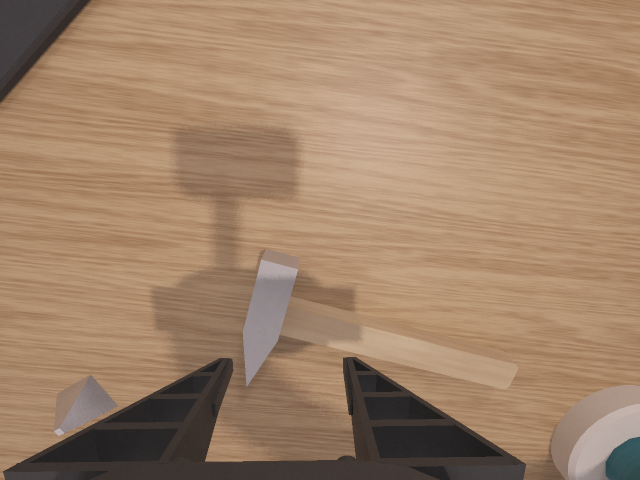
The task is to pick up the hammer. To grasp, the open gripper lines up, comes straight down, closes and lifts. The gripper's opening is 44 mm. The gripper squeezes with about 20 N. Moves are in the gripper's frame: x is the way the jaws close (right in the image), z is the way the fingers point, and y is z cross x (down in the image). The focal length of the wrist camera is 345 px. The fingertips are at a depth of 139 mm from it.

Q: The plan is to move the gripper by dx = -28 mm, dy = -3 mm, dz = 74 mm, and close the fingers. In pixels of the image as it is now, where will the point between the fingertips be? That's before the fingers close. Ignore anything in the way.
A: (249, 286)

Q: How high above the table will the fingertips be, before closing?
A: 4 mm

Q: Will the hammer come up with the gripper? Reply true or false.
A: false

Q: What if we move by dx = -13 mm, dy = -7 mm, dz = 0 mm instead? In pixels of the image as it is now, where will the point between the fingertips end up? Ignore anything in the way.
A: (255, 348)

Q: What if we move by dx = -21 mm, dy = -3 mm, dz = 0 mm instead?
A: (234, 358)

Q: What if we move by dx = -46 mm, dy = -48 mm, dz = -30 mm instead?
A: (111, 279)

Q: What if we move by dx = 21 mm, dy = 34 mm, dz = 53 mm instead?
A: (331, 360)
